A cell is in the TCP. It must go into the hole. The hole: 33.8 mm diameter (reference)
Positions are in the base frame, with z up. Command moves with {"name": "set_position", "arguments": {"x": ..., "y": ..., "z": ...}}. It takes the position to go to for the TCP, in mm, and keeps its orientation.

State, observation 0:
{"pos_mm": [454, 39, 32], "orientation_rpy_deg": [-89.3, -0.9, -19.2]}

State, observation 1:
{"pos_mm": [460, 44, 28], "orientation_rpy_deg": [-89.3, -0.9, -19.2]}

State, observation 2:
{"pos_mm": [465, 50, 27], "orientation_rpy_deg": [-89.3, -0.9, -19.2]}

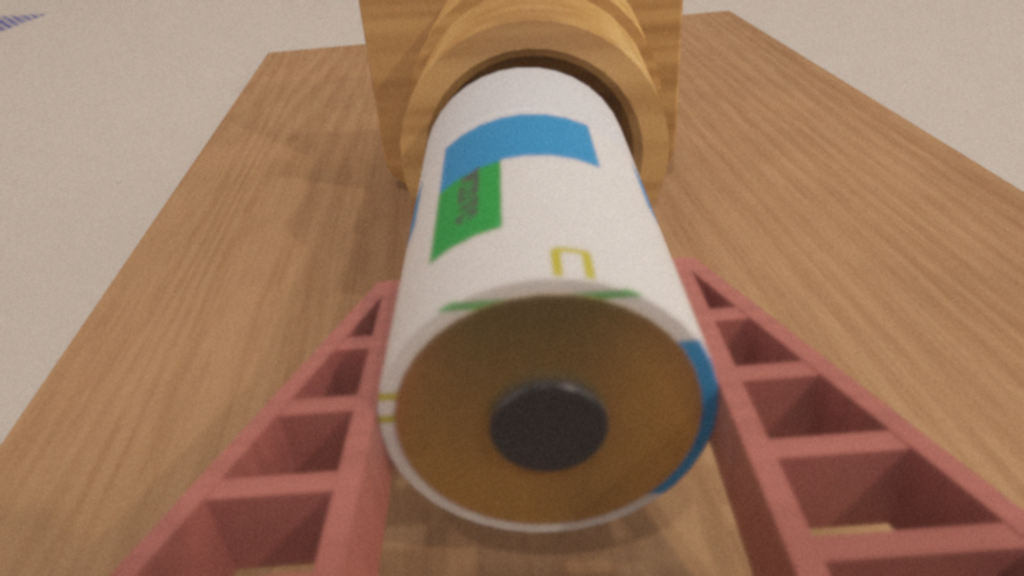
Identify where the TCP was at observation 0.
[454, 39, 32]

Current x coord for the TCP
465 mm

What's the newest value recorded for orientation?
[-89.3, -0.9, -19.2]

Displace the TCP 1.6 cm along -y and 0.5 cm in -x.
{"name": "set_position", "arguments": {"x": 460, "y": 34, "z": 27}}
